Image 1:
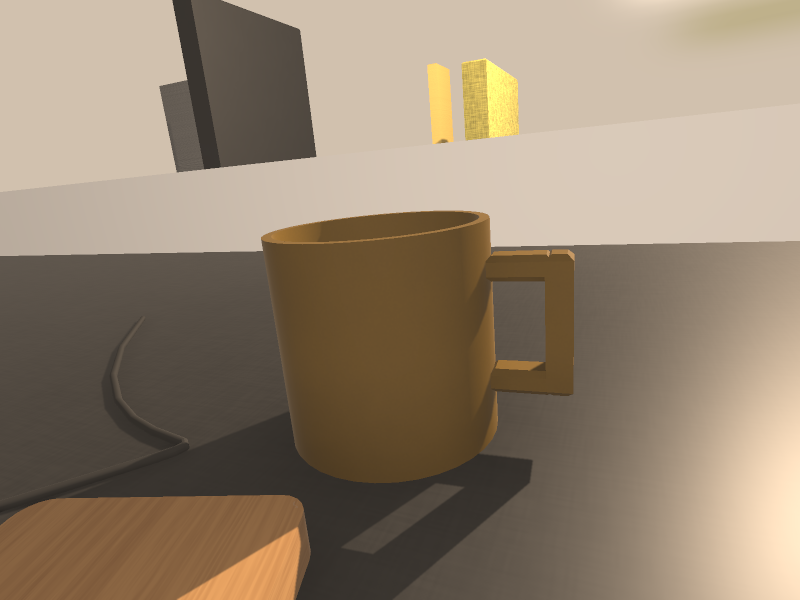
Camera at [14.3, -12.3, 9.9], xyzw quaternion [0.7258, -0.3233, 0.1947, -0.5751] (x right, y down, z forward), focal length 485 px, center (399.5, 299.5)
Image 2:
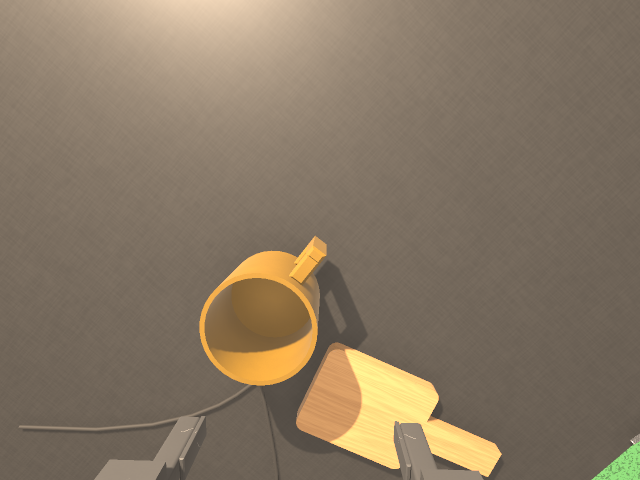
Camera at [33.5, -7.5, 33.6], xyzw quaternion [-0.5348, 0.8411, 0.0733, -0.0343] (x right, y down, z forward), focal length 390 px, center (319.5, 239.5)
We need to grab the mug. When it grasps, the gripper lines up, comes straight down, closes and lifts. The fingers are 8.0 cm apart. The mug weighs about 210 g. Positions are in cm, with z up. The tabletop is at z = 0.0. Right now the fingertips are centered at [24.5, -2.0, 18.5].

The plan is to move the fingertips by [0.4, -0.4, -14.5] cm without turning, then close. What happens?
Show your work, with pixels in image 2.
Open fingertips: [264, 303] and [365, 305]
Their height above the table: 4.0 cm
Way in: clear.
The fingers overlap it by 4.0 cm from their tips.
Width at the pads: 0.4 cm
Once gripped, the pads press on it about 10° from head-on.
Weight: about 210 g
Center of mass: [272, 302], 3.5 cm horizontally from the middle of where it's gripped
The pads can hold that.
Answer: It's held firmly, and lifts cleanly.

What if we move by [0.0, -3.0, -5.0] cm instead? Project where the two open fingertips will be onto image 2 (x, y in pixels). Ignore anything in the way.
[282, 347] and [429, 351]

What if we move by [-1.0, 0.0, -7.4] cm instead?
[250, 363] and [380, 366]
